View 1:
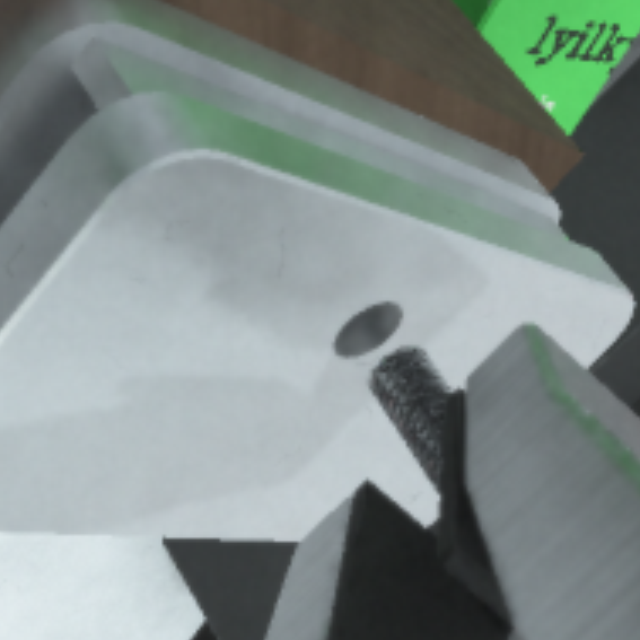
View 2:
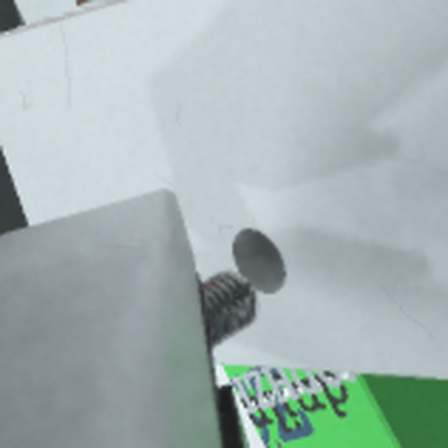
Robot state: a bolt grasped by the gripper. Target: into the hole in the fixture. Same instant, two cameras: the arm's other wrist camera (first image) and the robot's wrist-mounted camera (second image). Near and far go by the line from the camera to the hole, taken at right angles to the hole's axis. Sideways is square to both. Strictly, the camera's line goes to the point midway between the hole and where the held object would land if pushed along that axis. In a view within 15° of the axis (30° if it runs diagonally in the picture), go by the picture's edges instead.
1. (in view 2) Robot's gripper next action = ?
Move the bolt 1.9 mm toward the top of the picture and 1.8 mm to the far side. Then push it straight in.
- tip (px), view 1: (395, 367)
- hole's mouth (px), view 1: (368, 330)
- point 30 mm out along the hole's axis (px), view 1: (554, 594)
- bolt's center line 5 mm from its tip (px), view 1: (424, 410)
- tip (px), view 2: (237, 297)
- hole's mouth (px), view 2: (258, 261)
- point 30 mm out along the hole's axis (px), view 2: (29, 398)
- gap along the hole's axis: 6.0 mm
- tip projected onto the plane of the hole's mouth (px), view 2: (278, 271)
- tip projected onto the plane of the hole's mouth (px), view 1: (360, 317)
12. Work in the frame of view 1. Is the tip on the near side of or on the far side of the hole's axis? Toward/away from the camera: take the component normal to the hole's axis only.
near side
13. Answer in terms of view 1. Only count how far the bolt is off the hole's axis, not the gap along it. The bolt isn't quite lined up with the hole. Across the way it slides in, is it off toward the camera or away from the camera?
toward
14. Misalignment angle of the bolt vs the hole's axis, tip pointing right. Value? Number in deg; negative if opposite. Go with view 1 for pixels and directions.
2
